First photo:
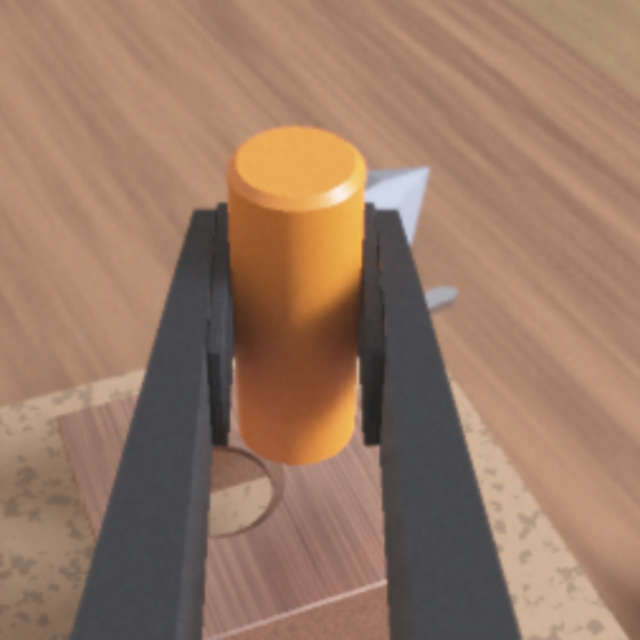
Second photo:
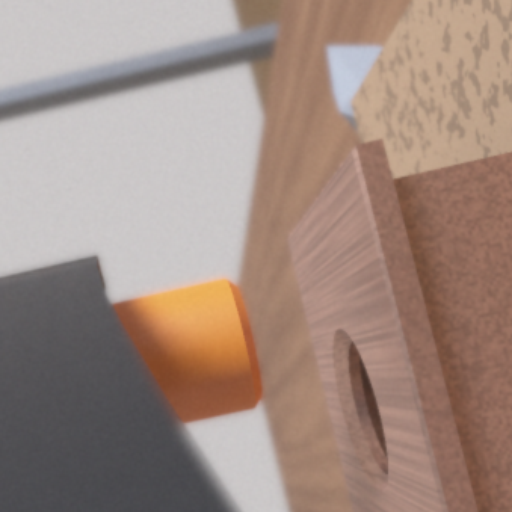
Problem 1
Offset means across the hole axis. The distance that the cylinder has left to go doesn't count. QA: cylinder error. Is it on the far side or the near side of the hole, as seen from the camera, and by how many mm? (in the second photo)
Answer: Near side, 4.3 mm
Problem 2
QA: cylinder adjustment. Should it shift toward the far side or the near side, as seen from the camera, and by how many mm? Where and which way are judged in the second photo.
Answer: Far side, 4.3 mm
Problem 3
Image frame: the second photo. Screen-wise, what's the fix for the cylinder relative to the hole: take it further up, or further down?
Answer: Take it further down on the screen.
